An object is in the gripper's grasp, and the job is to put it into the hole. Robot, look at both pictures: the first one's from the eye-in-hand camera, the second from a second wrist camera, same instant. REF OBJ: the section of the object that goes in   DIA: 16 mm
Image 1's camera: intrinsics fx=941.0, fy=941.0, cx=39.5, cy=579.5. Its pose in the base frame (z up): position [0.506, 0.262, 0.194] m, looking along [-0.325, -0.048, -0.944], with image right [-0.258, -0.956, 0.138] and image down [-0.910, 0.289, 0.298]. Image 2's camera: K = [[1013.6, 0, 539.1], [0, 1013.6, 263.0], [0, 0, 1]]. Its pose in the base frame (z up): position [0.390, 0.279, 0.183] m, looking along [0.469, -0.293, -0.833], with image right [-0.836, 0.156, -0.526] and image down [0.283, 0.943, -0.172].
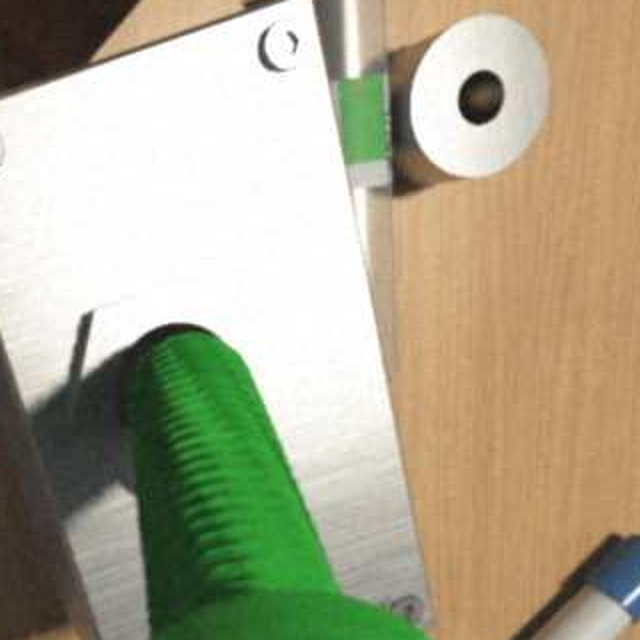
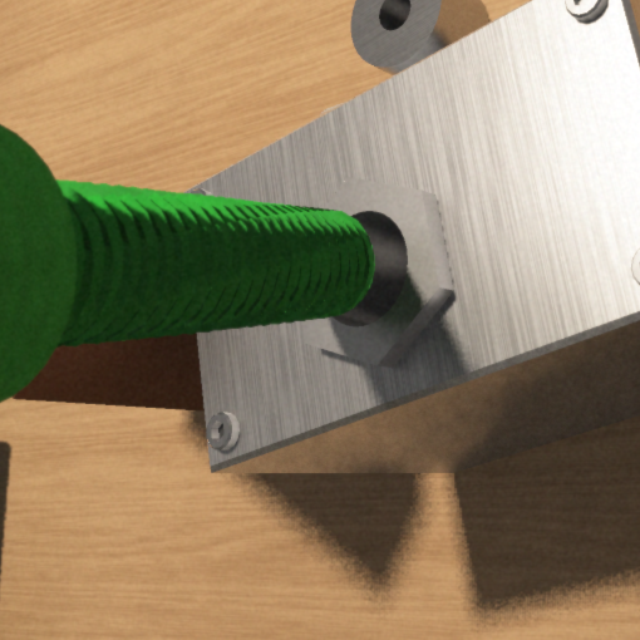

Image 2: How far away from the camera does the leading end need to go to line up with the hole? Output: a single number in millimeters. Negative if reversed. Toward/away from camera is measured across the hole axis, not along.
-0.3
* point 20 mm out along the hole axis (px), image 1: (226, 407)
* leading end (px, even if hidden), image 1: (189, 391)
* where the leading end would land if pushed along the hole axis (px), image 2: (359, 271)
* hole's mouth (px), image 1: (177, 389)
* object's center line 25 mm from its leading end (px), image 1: (211, 482)

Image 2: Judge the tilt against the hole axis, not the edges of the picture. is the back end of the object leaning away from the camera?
no

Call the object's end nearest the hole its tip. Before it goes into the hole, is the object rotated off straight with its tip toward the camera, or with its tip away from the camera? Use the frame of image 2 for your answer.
It's rotated with its tip away from the camera.
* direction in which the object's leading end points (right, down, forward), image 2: [0.28, 0.00, 0.96]
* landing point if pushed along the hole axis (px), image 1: (174, 386)
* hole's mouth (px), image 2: (361, 268)
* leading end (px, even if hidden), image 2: (327, 263)
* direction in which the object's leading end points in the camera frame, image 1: [0.04, -0.54, 0.84]
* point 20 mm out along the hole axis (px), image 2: (260, 242)

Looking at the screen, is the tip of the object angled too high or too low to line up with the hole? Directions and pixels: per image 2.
Too high

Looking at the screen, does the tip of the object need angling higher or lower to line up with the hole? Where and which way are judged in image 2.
Lower

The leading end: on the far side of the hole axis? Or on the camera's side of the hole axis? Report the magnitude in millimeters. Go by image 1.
camera's side, 0.6 mm
